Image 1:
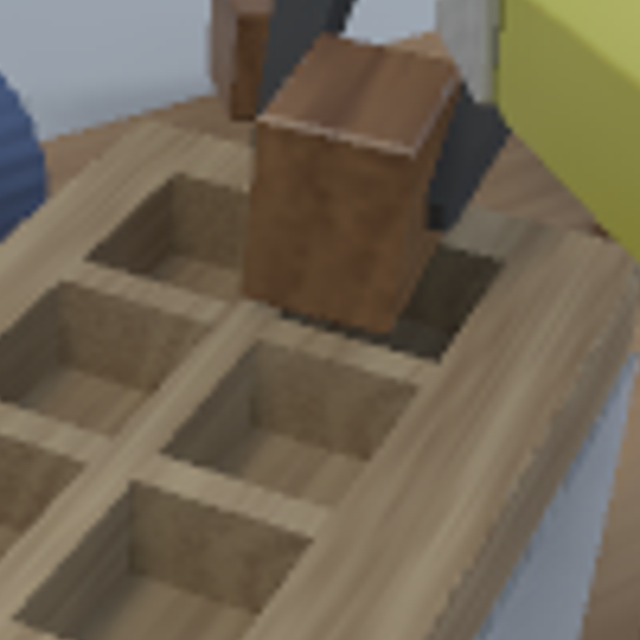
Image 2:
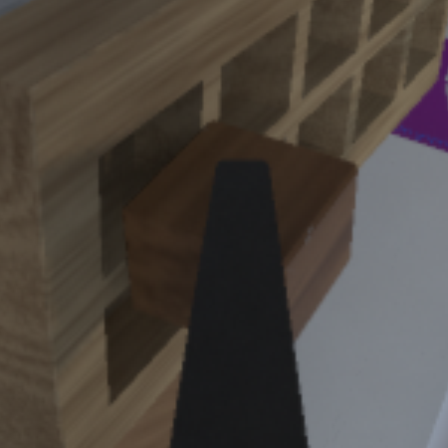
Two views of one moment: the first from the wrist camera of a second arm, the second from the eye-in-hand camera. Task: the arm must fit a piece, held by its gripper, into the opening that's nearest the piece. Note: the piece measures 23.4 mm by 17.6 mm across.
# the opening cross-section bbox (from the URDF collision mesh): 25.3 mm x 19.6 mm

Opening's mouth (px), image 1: (394, 288)
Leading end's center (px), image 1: (343, 269)
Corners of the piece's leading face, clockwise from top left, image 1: (305, 209), (435, 240), (385, 334), (246, 299)
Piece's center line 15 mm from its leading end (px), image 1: (357, 156)
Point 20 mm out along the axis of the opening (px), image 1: (413, 135)
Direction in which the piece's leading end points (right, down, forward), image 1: [-0.03, 0.92, 0.40]
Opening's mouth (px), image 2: (153, 177)
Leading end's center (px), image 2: (169, 210)
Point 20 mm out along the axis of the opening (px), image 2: (282, 224)
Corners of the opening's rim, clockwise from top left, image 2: (98, 158), (203, 79), (198, 192), (102, 281)
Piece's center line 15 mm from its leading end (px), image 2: (263, 243)
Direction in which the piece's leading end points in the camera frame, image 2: [-0.91, -0.31, 0.28]
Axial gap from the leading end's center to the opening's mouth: 0.2 cm
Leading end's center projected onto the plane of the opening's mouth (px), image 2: (159, 207)
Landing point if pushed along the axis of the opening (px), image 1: (342, 281)
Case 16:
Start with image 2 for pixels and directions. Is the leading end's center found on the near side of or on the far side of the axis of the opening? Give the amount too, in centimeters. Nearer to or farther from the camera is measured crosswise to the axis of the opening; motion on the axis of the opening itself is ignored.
0.5 cm to the far side
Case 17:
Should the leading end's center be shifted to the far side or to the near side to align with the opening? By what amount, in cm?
0.5 cm to the near side
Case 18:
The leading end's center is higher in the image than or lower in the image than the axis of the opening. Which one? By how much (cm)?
0.4 cm lower
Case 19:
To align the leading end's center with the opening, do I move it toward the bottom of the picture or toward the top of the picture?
Up
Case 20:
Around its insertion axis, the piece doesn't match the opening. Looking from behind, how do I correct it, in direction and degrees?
Clockwise by 5°
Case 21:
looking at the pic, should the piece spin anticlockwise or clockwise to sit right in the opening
clockwise
